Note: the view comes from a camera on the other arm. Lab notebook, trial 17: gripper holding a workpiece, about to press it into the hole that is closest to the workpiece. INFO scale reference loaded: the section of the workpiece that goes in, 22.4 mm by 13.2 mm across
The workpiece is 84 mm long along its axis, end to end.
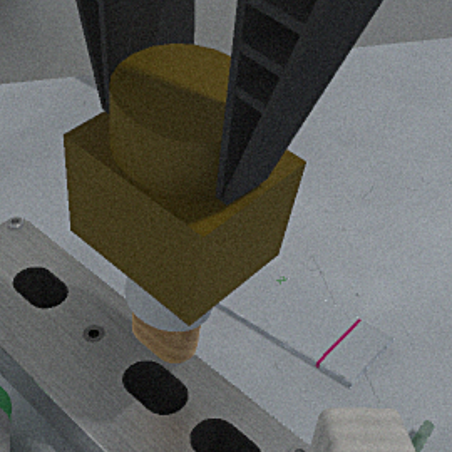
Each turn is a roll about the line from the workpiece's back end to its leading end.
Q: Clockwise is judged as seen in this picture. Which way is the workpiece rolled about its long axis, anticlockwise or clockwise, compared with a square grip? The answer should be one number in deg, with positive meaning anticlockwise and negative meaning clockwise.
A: 3
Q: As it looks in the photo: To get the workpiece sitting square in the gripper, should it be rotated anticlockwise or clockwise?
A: Clockwise
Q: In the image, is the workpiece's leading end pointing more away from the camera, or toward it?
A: Away
